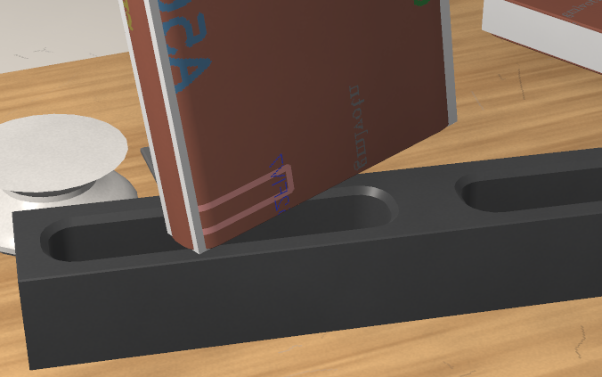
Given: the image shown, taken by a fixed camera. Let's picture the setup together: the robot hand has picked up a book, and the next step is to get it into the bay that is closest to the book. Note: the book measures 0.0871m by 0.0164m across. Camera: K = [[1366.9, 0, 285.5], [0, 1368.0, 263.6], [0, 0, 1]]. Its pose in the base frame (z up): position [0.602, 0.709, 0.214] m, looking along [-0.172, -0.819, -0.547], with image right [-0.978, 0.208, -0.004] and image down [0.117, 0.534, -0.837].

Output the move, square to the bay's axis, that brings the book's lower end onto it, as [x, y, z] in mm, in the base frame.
[26.8, 8.7, 0.0]
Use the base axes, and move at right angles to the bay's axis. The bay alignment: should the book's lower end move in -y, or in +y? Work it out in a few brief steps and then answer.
Move right ≈ -24.6 mm, along [-0.98, 0.19, 0.00]
Move away from the camera ≈ -13.7 mm, along [-0.19, -0.98, 0.00]
y: -24.6 × 0.19 + -13.7 × -0.98 = 8.8 mm
Answer: +y
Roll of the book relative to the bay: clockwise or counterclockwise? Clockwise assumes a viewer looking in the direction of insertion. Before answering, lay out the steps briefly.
Across its leading end, its midline runs from (181, 244) to (438, 113)
Matched to the bay, that would run from (155, 211) to (474, 140)
So it's rolled about 25° counterclockwise
Answer: counterclockwise
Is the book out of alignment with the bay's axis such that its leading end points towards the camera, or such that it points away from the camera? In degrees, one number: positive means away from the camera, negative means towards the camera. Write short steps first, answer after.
Leading end at (316, 175)
30 mm back along its center line: (302, 72)
If it were straight, that would be at (317, 71)
The difference has a component of 0.6 px towards the camera
At about 1.72 px/mm, that's 0.6 / 1.72 = 0.3 mm
Its back end leans asin(0.3 / 30) = 1° that way, so its leading end points away from the camera
Answer: 1
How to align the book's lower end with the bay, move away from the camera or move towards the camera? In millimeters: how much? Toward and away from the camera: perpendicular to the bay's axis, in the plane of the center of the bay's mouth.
towards, 13.7 mm
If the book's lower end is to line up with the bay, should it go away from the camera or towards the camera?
towards
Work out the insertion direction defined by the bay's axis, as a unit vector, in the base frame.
[0.00, 0.00, -1.00]
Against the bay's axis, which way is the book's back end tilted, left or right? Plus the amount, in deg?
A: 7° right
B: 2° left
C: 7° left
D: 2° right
C
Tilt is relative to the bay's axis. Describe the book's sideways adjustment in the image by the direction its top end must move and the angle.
Right, 7°
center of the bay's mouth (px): (222, 222)
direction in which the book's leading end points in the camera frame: [0.13, 0.82, 0.55]
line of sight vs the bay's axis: 59°
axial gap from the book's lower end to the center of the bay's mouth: 5.5 mm
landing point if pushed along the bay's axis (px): (316, 194)
